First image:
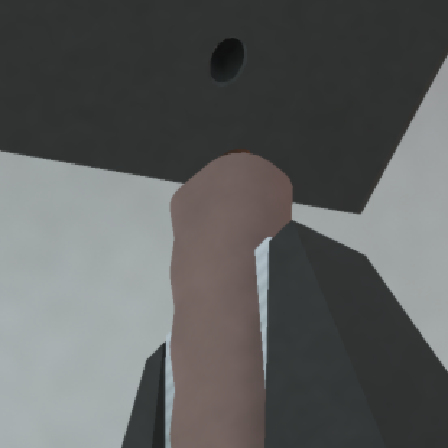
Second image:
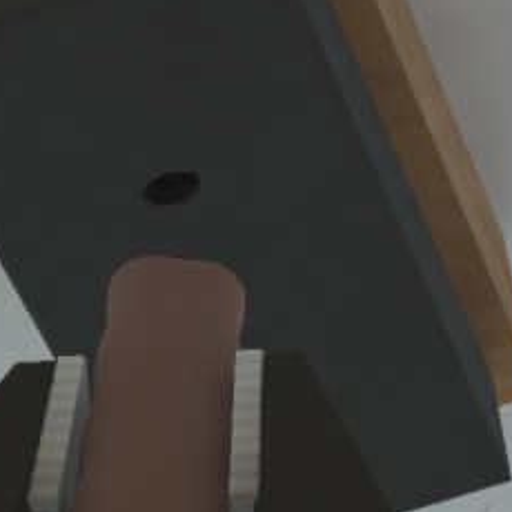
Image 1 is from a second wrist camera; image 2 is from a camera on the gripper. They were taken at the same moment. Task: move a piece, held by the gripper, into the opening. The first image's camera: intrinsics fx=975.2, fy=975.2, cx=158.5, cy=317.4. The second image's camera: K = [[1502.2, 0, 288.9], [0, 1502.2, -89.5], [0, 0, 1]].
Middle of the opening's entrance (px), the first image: (227, 62)
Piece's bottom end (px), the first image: (228, 165)
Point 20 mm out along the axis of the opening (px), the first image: (234, 185)
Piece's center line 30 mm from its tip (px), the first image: (242, 406)
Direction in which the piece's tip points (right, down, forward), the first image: [0.01, -0.77, 0.64]
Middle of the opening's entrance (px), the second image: (172, 189)
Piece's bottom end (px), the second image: (179, 270)
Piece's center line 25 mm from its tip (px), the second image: (158, 466)
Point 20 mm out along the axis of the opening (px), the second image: (155, 313)
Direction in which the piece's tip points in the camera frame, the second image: [0.00, -0.38, 0.93]
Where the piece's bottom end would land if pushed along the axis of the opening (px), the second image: (189, 181)
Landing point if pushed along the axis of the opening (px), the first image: (223, 77)
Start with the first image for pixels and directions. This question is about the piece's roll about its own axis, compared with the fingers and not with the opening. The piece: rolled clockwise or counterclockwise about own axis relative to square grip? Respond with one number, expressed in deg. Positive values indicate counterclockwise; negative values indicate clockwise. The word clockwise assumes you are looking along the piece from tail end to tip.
-9
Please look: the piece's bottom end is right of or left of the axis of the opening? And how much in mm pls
Left, 0.5 mm
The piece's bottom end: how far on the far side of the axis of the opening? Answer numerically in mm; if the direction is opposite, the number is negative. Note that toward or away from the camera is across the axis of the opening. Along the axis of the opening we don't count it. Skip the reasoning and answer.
+2.0
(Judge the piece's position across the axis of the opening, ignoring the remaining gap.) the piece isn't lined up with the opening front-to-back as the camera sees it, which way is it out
back, away from the camera
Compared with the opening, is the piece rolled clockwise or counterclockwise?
Clockwise
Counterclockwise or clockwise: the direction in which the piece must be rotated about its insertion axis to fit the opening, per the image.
counterclockwise
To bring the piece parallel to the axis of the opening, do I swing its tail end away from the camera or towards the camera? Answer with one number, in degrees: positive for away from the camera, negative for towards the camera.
0
